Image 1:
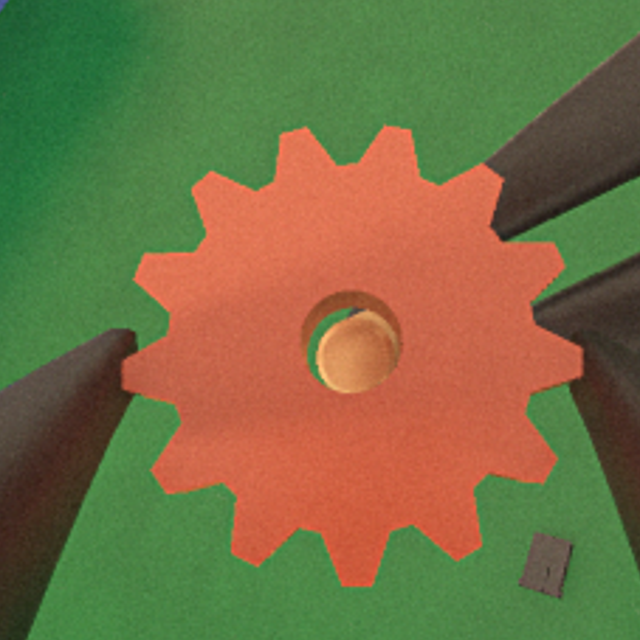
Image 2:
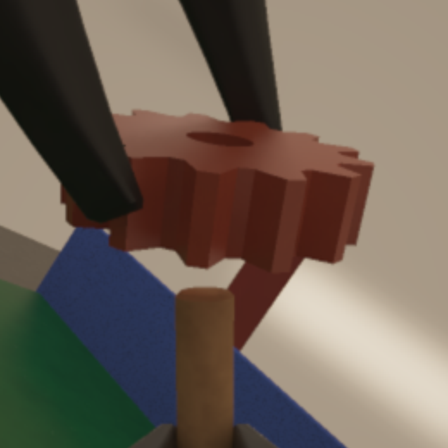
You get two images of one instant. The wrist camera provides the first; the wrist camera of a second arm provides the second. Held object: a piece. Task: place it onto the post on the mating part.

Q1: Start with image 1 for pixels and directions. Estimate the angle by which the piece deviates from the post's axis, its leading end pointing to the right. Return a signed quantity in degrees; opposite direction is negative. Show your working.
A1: Leading end at [353, 353]
10 mm back along its center line: [351, 345]
If it were straight, that would be at [341, 362]
The difference has a component of 10.3 px to the right
At about 7.94 px/mm, that's 10.3 / 7.94 = 1.3 mm
Its tail end leans asin(1.3 / 10) = 7° that way, so its leading end points to the left
=> -7

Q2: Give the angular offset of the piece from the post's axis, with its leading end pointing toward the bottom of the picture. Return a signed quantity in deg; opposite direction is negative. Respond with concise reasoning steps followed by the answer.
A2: Leading end at [353, 353]
10 mm back along its center line: [351, 345]
If it were straight, that would be at [341, 362]
The difference has a component of 16.7 px toward the top of the picture
At about 8.1 px/mm, that's 16.7 / 8.1 = 2.1 mm
Its tail end leans asin(2.1 / 10) = 12° that way, so its leading end points toward the bottom of the picture
=> 12

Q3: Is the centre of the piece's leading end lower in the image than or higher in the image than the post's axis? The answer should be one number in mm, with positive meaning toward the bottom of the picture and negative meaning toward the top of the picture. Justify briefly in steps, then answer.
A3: Leading end at [353, 353], post at [355, 359]
Gap along the axis ≈ 14.8 mm
Pushed straight on, it lands at [368, 343]
Its miss has a component of 15.6 px toward the top of the picture
Scale that way ≈ 6.85 px/mm
Offset = 15.6 / 6.85 = 2.3 mm
=> -2.3

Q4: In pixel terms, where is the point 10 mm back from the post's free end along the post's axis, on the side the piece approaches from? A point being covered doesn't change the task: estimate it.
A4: [344, 366]

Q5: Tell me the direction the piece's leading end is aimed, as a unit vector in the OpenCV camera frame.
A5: [0.01, 0.28, 0.96]

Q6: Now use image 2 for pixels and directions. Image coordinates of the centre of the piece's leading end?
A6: [210, 217]

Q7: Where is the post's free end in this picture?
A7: [204, 291]

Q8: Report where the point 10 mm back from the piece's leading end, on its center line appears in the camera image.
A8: [216, 164]

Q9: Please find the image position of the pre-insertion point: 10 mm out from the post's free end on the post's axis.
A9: [204, 240]

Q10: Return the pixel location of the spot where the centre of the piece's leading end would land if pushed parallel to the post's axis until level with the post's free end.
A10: [210, 293]
